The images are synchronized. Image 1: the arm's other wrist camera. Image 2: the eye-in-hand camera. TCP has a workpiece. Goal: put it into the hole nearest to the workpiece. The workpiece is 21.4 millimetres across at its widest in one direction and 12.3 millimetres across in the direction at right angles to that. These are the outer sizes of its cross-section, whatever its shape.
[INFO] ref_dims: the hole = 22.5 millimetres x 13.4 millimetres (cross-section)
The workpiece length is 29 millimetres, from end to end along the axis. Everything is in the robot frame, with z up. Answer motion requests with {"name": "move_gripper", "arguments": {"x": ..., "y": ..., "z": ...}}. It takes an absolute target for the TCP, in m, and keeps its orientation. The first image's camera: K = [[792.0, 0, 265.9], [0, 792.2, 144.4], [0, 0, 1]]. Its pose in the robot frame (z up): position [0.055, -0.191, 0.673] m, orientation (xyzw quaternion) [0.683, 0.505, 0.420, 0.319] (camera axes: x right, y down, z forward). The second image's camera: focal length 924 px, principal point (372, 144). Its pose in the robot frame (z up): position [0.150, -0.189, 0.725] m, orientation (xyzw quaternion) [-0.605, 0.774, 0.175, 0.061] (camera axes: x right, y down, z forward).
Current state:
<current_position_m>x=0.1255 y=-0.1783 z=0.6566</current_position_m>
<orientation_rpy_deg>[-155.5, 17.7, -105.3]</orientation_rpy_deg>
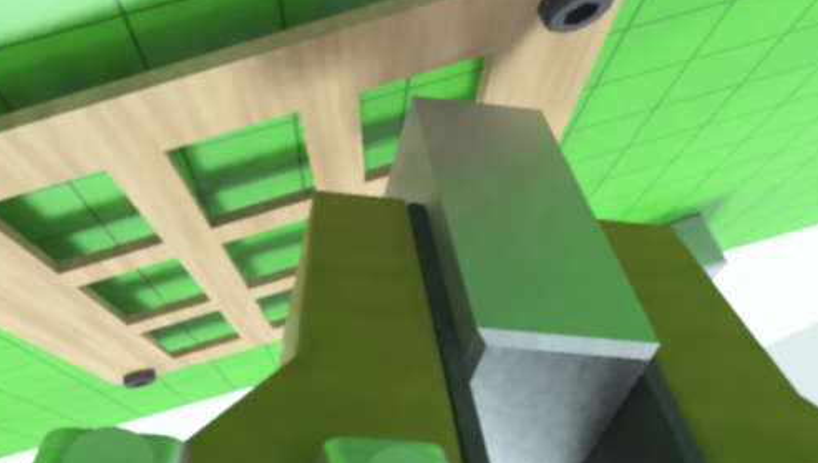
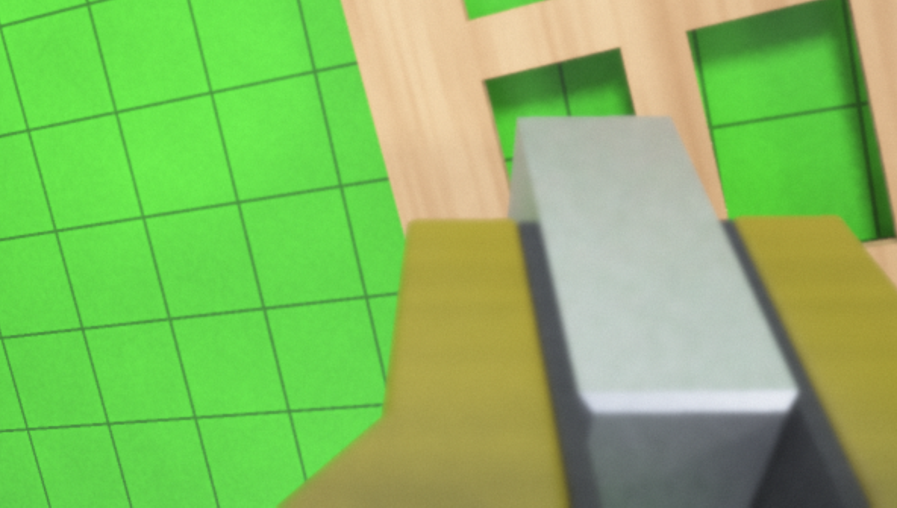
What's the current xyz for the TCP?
x=0.1255 y=-0.1783 z=0.6566

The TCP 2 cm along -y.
{"name": "move_gripper", "arguments": {"x": 0.1255, "y": -0.1983, "z": 0.6566}}
